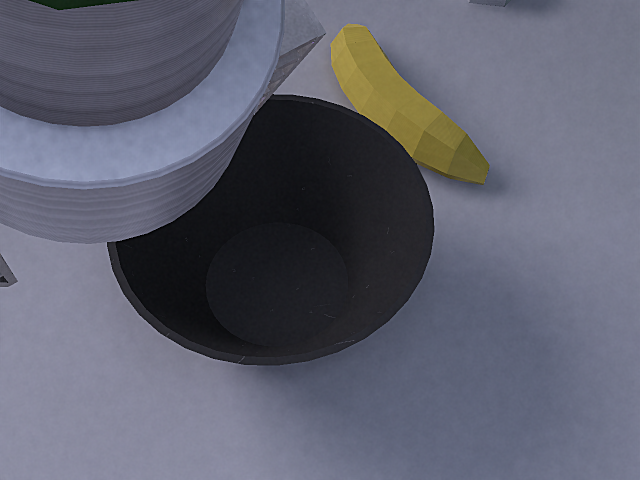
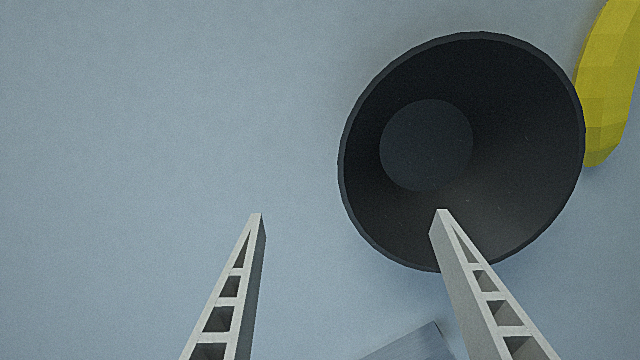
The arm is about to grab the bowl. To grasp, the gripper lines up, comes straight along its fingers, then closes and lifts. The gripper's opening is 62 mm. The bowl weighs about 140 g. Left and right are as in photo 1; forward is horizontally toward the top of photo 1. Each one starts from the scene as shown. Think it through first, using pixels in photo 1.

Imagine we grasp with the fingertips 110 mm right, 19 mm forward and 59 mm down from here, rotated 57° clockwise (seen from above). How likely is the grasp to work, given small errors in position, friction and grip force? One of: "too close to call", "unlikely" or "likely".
Open fingertips: (338, 236) and (485, 282)
Their height above the table: 69 mm
Way in: clear.
Between the pads: nothing. They close 4 mm short of it.
Answer: unlikely

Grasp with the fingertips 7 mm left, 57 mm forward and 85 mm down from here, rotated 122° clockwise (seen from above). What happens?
Open fingertips: (145, 163) and (140, 275)
Their height above the table: 43 mm
Way in: a finger hits the bowl at (110, 254).
Answer: A finger hits the bowl on the way in.
